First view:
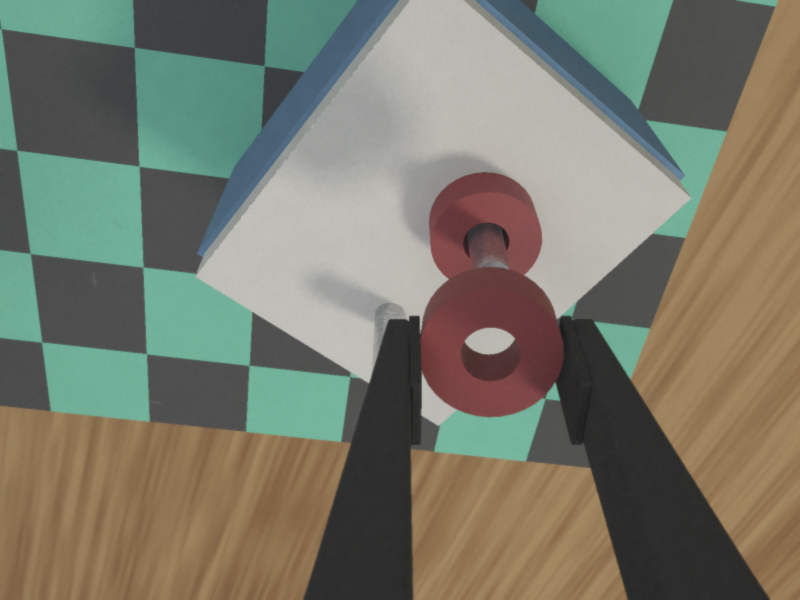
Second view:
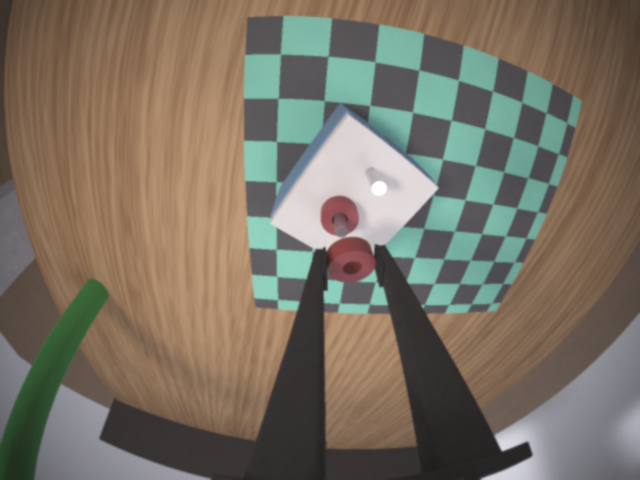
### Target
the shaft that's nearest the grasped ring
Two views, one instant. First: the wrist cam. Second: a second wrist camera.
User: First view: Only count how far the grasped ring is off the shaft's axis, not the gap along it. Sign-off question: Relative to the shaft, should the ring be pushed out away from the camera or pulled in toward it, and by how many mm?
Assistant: Out away from the camera, 1.8 mm
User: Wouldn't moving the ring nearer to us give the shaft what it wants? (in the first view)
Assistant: No
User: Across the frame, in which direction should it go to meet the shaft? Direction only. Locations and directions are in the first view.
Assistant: right
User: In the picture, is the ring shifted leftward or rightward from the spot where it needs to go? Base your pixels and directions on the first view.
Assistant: It's shifted leftward.
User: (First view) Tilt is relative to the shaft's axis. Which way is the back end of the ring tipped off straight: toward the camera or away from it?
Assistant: The back end is tipped toward the camera.
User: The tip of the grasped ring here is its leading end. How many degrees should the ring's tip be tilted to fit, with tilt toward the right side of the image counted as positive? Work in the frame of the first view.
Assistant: -2.1°
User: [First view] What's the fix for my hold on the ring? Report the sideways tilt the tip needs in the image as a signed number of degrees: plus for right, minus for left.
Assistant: -2.1°
